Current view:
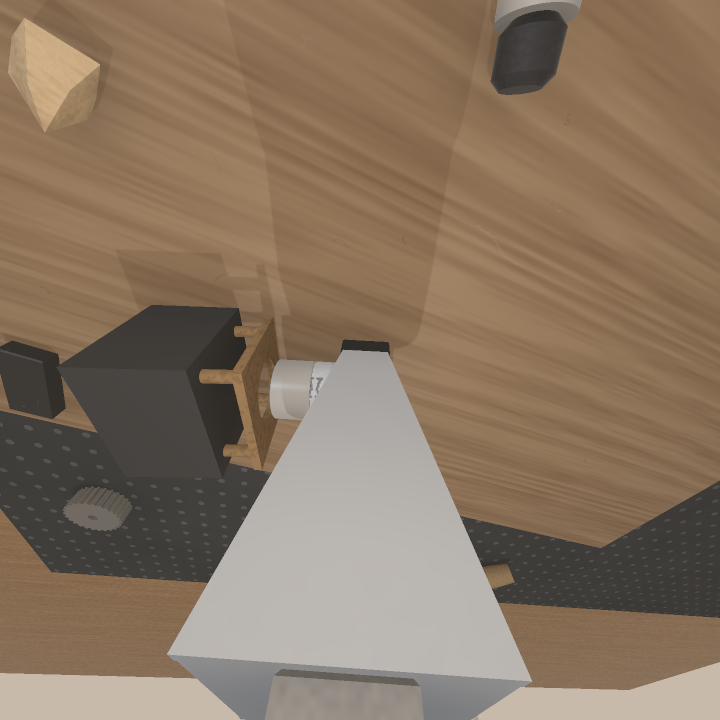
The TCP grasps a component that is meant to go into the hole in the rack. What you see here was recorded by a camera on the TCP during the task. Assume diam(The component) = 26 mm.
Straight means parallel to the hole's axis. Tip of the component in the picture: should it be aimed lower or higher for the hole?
lower
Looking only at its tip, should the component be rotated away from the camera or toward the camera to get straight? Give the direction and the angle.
Toward the camera, 3.0°
